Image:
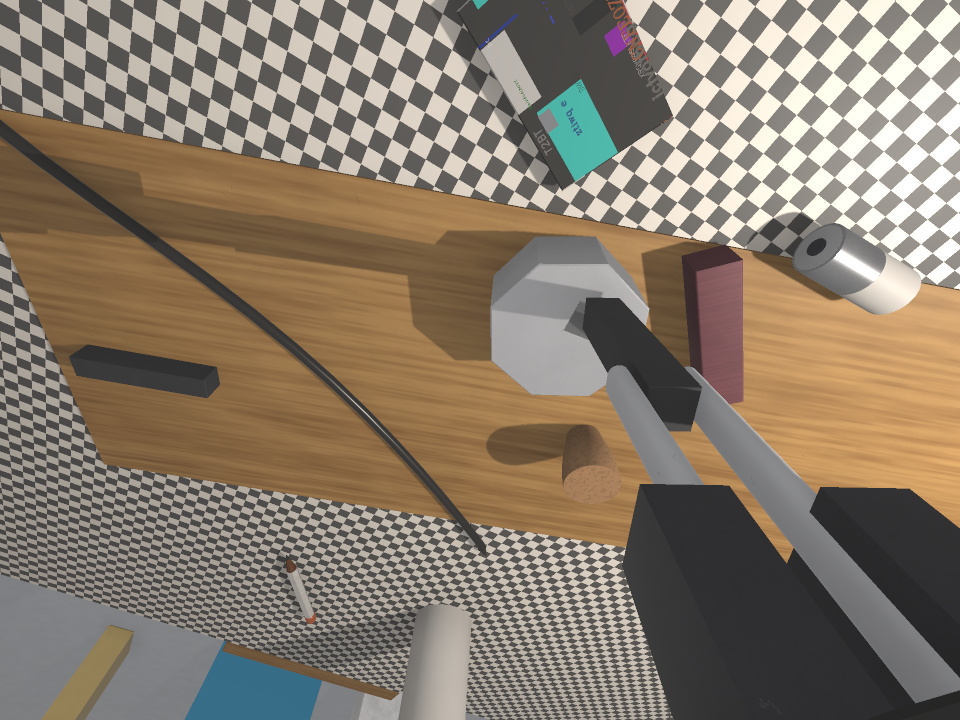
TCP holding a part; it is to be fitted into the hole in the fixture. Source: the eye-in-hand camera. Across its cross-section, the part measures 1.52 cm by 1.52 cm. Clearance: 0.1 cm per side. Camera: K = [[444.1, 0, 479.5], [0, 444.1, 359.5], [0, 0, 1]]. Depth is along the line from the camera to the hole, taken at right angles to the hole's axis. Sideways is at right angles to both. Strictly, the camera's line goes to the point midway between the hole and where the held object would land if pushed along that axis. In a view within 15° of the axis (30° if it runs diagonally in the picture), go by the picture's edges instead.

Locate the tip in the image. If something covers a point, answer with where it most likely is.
[600, 313]
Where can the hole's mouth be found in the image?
[587, 323]
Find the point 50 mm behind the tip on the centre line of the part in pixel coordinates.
[633, 358]
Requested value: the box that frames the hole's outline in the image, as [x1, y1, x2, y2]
[563, 302, 612, 342]
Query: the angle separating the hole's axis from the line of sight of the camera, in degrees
30.2°
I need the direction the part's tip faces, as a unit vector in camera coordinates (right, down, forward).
[0.01, -0.43, 0.90]
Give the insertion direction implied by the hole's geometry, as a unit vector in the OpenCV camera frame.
[0.06, -0.55, 0.83]
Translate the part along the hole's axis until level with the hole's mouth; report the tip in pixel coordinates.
[598, 306]
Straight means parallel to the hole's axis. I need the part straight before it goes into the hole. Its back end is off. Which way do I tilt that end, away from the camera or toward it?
Away from the camera.
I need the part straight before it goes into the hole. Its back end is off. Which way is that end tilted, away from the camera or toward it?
Toward the camera.
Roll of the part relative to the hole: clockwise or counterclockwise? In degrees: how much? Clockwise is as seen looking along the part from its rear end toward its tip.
counterclockwise, 20.8°
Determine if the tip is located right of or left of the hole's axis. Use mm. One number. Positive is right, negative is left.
+7.0
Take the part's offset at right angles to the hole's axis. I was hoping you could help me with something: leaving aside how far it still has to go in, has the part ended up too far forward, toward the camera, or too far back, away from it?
forward
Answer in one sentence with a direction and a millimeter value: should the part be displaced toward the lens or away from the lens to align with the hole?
It should be displaced 6.9 mm away from the lens.
